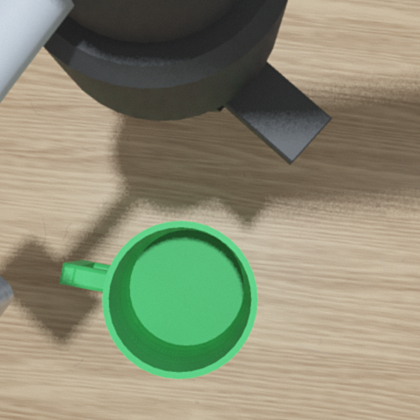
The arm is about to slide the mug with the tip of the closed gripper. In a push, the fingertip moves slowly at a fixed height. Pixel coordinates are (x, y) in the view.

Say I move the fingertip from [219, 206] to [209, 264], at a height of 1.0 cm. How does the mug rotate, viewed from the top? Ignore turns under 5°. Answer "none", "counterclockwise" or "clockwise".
clockwise
